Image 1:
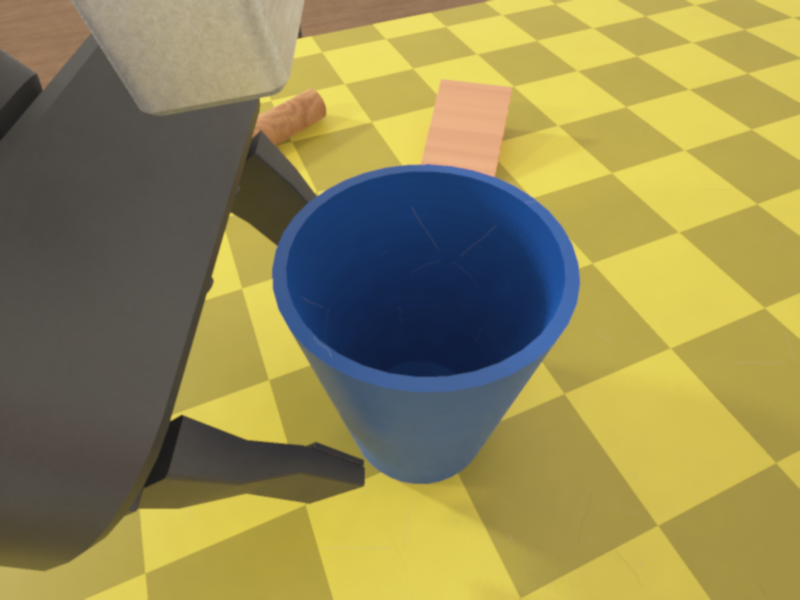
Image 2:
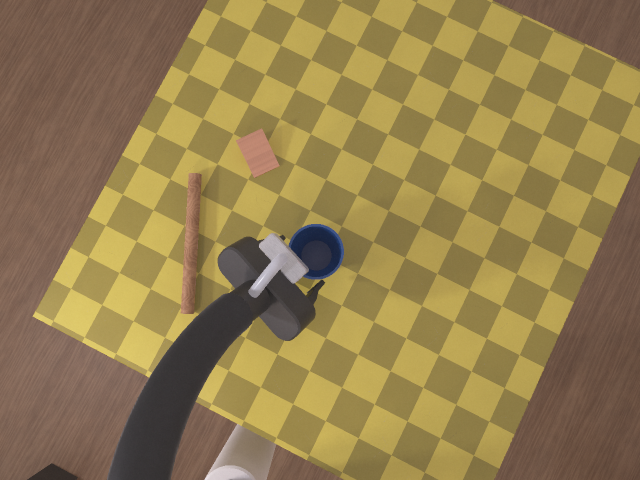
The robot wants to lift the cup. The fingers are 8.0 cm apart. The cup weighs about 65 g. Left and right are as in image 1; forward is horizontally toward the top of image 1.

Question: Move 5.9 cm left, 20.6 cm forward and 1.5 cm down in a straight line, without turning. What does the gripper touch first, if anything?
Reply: The cup
